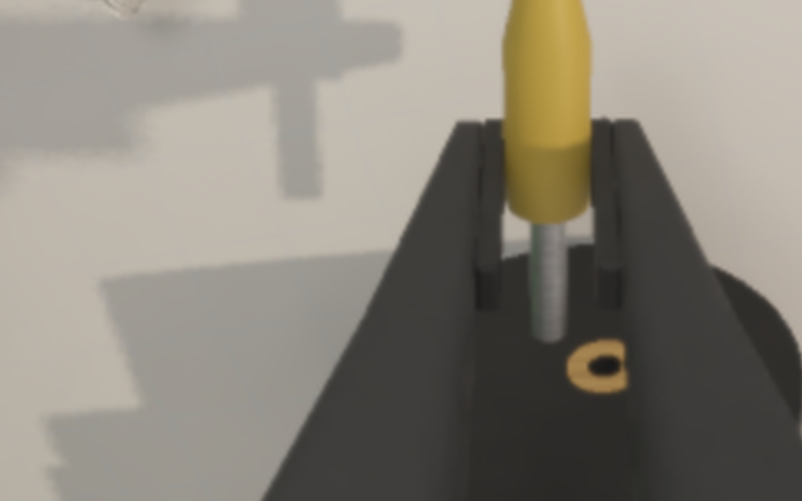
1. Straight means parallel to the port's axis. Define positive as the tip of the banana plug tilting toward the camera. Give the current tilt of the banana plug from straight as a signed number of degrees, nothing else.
2
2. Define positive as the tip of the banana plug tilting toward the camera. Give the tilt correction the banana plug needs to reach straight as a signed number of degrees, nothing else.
-2
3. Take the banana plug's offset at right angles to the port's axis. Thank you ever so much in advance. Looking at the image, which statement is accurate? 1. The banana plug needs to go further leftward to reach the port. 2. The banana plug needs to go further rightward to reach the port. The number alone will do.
2
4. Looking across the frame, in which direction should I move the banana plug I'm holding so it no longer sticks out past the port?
To the right.
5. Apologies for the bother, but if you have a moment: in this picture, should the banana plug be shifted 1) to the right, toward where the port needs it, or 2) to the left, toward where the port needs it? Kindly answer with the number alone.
1
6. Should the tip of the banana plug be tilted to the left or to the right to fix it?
The tip should be tilted to the right.
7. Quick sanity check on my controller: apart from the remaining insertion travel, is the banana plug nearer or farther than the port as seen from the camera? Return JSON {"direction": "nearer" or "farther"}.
{"direction": "nearer"}
